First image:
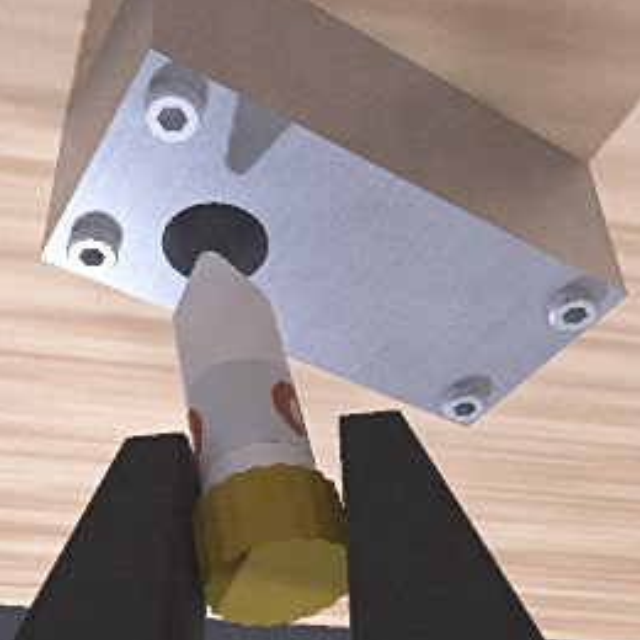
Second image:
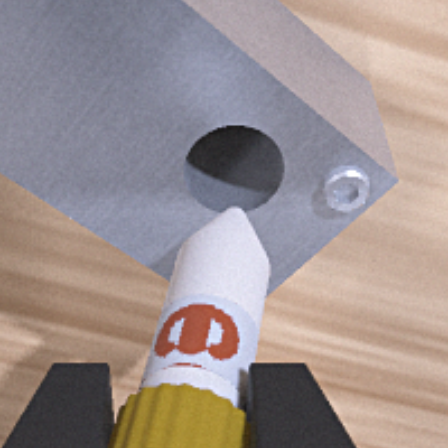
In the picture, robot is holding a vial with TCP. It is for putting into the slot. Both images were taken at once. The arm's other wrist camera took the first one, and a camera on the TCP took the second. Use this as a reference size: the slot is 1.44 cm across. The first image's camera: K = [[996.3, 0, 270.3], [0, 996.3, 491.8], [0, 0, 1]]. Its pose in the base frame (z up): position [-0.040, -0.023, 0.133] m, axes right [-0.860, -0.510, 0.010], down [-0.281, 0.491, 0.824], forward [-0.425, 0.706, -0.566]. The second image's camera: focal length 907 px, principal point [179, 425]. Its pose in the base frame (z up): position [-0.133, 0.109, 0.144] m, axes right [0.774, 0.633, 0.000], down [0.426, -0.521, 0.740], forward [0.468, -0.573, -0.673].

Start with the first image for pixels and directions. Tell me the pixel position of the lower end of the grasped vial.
[209, 261]
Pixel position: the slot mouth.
[215, 245]
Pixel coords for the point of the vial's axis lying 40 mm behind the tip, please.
[264, 507]
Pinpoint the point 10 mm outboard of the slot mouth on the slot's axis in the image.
[213, 298]
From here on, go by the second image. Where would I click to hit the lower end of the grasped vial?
[234, 216]
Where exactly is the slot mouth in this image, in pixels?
[233, 171]
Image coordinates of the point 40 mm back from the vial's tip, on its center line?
[186, 427]
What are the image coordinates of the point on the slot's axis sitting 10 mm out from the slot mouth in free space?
[236, 211]
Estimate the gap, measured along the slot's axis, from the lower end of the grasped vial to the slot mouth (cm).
0.6 cm
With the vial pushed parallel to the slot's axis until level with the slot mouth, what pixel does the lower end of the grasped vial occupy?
[233, 190]
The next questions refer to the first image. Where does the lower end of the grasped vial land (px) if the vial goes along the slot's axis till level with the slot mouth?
[210, 227]
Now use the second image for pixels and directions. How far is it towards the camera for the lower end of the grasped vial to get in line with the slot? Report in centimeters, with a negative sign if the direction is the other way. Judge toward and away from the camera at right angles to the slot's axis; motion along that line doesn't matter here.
0.3
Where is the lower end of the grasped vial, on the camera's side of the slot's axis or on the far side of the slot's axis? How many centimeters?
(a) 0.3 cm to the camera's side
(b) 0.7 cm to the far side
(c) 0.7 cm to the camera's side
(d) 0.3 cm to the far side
d
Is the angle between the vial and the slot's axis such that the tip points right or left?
right
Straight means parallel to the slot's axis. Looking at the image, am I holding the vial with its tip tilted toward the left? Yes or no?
No
